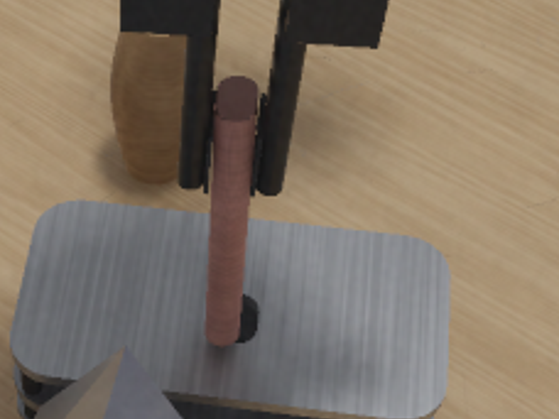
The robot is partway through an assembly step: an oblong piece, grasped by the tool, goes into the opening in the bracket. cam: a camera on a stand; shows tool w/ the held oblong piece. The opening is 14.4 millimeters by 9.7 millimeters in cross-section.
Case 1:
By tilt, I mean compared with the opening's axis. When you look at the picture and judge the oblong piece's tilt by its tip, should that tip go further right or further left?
The tip should go further left.
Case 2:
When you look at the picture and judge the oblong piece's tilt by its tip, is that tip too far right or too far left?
The tip is too far right.
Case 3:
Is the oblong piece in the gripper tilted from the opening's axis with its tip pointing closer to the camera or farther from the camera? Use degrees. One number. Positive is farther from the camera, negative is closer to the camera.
-2
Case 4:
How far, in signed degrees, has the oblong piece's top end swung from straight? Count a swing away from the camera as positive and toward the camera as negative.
+2°
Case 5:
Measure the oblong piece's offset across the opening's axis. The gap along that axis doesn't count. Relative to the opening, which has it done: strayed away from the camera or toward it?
toward
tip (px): [222, 325]
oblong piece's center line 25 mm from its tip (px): [226, 254]
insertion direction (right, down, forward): [0.03, 0.50, 0.87]
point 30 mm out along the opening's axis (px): [249, 237]
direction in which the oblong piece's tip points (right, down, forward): [0.06, 0.53, 0.85]
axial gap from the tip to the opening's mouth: 1.5 mm
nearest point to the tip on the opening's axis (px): [238, 314]
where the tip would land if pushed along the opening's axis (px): [222, 328]
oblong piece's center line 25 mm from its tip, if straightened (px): [231, 258]
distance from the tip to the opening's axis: 4.8 mm
